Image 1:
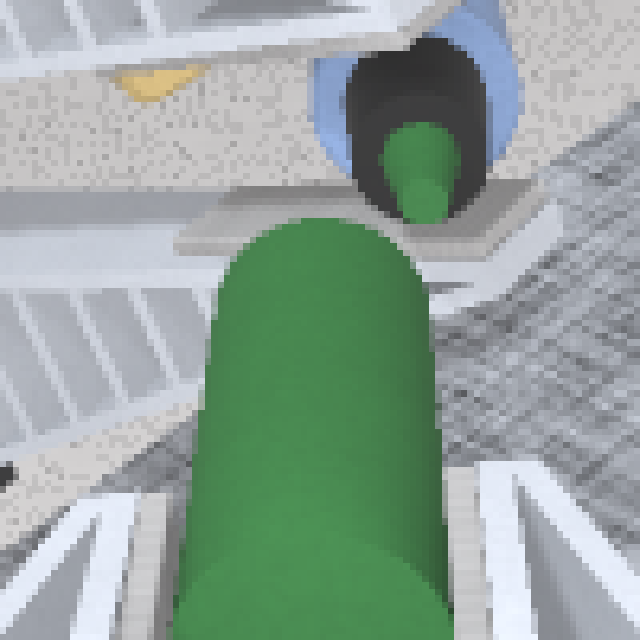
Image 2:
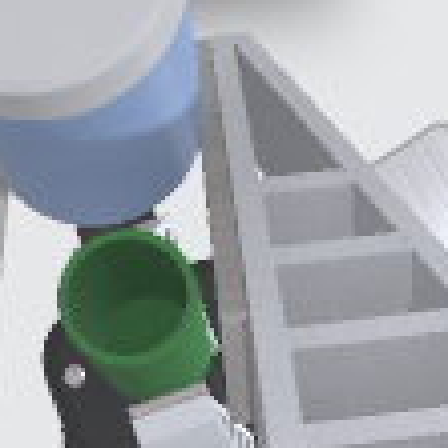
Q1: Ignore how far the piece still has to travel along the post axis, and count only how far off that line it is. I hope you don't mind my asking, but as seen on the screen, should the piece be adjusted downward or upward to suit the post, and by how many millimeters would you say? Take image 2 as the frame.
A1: Upward, 9.1 mm
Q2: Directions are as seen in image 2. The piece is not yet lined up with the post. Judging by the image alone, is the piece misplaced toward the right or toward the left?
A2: Toward the left
